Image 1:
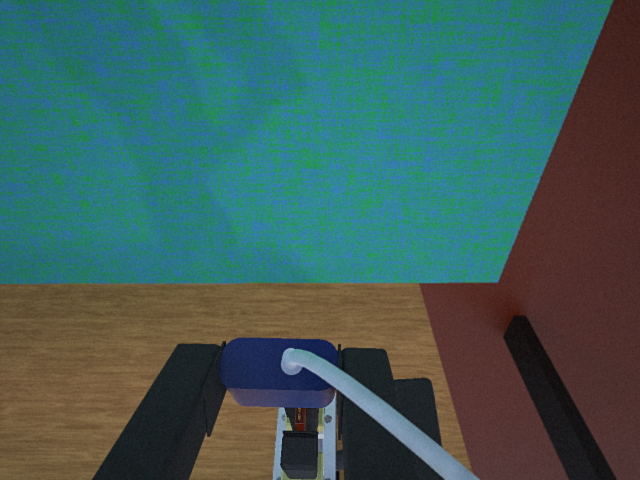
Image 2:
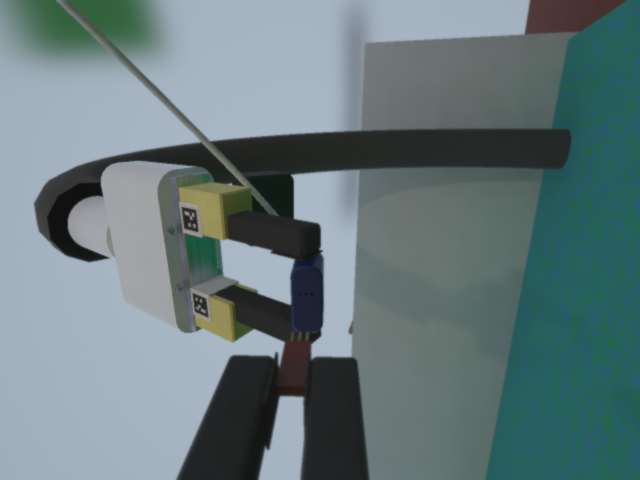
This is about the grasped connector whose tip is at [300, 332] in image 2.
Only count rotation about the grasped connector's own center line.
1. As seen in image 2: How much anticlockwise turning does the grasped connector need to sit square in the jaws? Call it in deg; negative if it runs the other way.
0.0

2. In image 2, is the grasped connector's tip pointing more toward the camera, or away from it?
Away
